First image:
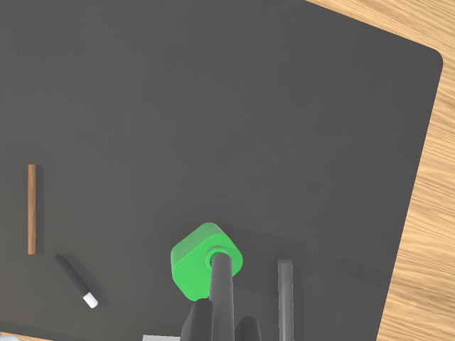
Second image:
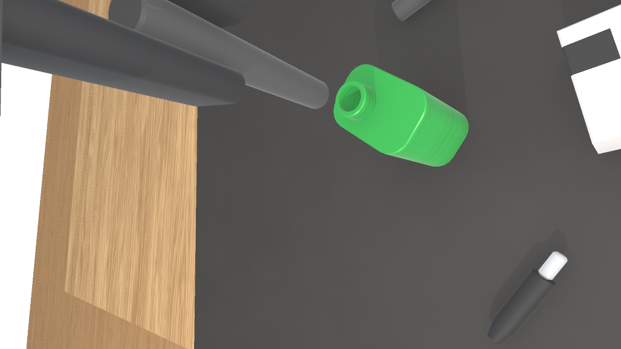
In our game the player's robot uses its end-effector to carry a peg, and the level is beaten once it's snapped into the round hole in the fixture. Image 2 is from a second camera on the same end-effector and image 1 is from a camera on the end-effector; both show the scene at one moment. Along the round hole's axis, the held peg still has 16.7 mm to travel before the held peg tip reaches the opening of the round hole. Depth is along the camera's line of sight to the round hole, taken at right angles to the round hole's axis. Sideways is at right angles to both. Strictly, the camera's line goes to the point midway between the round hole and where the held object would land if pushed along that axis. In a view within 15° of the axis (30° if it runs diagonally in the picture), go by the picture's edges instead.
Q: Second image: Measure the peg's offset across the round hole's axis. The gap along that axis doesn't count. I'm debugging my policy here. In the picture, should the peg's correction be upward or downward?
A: Upward
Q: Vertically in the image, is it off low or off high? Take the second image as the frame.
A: Low
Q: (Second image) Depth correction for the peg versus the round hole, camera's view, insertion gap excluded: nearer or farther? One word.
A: nearer
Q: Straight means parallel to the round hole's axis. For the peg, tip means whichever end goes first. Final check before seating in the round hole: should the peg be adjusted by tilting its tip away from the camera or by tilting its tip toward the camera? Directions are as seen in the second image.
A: It should be adjusted by tilting its tip 15° toward the camera.
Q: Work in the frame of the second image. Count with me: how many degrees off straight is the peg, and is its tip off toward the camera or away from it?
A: 15 degrees, away from the camera.
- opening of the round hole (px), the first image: (218, 261)
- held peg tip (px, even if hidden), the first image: (222, 261)
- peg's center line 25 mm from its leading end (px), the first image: (221, 285)
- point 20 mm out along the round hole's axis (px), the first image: (224, 270)
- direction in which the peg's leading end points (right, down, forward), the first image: [0.00, -0.20, 0.98]
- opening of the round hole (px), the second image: (349, 98)
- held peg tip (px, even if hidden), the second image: (317, 95)
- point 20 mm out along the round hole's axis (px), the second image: (318, 85)
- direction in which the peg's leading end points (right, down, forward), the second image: [0.45, 0.00, 0.89]
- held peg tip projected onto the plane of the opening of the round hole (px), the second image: (342, 105)
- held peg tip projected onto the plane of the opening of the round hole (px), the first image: (217, 254)
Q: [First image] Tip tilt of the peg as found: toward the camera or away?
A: As found, the tip is tilted 5° toward the camera.
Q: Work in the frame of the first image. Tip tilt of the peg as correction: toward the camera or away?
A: As correction, the tip should be tilted 5° away from the camera.
